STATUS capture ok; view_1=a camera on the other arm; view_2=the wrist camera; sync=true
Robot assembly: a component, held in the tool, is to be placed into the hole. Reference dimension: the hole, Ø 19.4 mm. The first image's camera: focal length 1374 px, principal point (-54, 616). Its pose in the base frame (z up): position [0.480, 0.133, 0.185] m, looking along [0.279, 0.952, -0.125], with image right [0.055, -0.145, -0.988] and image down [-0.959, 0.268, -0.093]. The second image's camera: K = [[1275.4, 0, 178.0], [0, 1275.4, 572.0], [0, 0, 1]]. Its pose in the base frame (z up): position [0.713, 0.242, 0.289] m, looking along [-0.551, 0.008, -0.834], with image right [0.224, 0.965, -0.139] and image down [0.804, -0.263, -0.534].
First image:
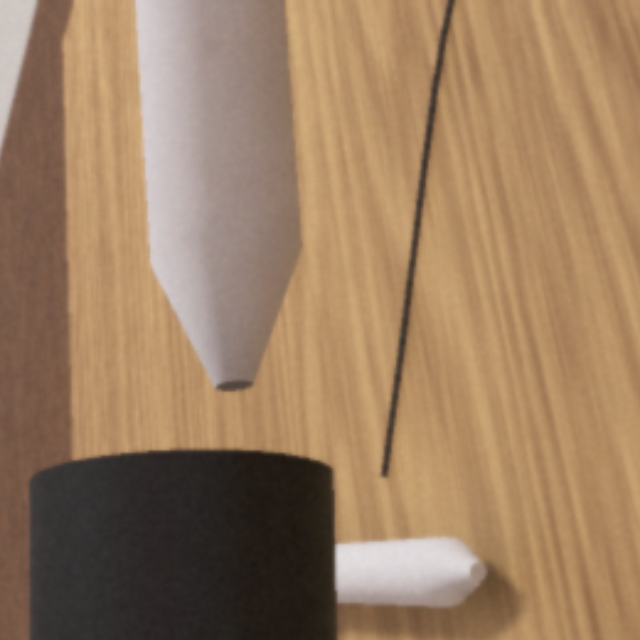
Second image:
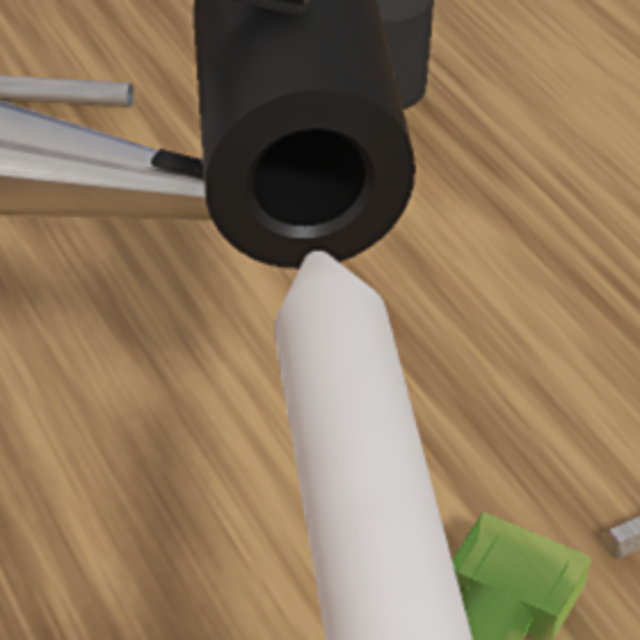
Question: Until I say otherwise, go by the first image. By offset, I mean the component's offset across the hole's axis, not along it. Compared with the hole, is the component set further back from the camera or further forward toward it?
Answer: Further back

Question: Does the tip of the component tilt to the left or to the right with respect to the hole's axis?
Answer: Right

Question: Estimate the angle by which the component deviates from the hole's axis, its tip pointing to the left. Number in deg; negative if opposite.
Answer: -2.5

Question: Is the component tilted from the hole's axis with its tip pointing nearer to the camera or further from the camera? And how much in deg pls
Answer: Nearer, 1.5 degrees

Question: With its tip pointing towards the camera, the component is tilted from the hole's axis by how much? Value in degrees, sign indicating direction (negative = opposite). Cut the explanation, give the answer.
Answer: 1.5
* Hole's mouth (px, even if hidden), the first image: (178, 479)
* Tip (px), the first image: (234, 385)
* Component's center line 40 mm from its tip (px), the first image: (214, 75)
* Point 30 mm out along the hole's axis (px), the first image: (175, 238)
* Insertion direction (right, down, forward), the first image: [0.00, 1.00, -0.09]
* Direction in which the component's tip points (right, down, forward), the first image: [0.04, 0.99, -0.12]
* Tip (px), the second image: (316, 262)
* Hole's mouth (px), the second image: (309, 185)
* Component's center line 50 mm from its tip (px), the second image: (362, 472)
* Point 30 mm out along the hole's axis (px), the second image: (327, 301)
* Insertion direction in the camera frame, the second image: [-0.03, -0.79, 0.61]
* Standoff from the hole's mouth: 12 mm
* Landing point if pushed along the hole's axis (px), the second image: (310, 219)
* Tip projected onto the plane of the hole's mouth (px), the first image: (236, 480)
